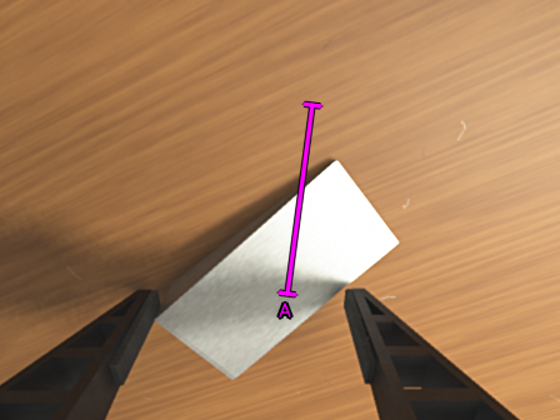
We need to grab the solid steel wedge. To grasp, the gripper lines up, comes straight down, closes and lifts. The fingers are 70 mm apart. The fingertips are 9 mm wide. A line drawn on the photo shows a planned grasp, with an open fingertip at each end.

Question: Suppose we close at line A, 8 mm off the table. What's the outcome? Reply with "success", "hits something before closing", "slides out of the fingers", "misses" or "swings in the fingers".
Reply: hits something before closing
